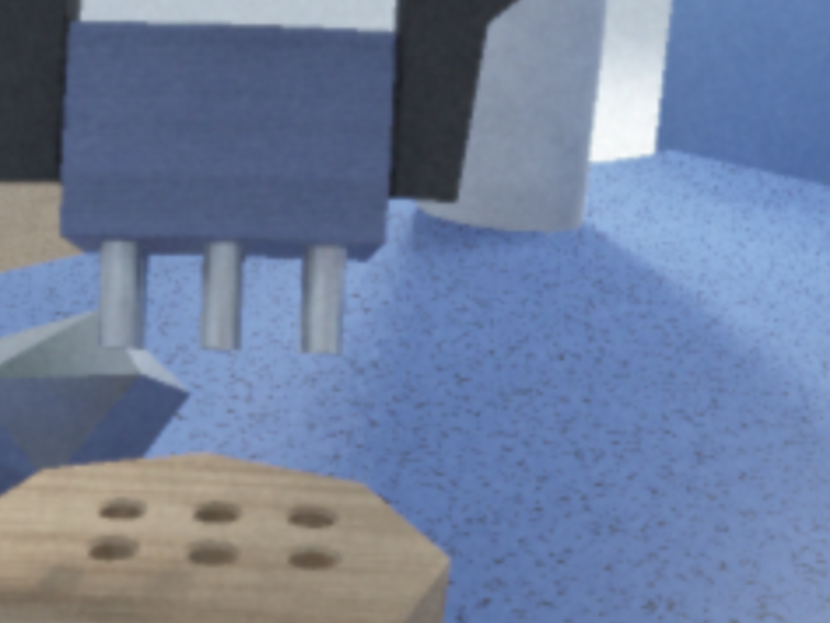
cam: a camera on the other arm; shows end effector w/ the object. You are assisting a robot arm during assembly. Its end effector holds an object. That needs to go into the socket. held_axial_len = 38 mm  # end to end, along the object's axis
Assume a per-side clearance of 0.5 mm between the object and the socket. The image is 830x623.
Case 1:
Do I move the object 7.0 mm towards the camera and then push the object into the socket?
Not yet. Swing the object's tail end 18 degrees towards the camera, pivoting on its bottom. Then make that move, and guide it straight in.
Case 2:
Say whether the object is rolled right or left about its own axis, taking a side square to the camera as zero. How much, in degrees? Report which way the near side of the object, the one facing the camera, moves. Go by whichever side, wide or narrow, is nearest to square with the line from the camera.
1 degree left
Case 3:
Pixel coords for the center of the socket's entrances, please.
(213, 531)
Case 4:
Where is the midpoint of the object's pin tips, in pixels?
(220, 350)
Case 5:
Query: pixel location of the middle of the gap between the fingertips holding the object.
(225, 186)
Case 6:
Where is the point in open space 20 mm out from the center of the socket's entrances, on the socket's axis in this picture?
(219, 376)
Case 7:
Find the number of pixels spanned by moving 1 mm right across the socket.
8.2
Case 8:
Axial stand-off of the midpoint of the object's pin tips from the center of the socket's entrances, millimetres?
21.1 mm
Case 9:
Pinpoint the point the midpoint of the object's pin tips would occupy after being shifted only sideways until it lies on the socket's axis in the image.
(220, 367)
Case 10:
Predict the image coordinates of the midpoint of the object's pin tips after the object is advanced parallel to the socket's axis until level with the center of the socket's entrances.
(214, 509)
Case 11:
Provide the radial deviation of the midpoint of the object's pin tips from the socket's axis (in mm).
7.0
